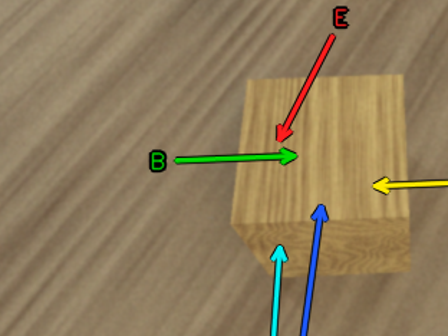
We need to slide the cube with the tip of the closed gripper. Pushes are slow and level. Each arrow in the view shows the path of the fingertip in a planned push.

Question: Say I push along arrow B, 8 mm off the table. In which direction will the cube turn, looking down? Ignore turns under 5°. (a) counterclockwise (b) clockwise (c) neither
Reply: b
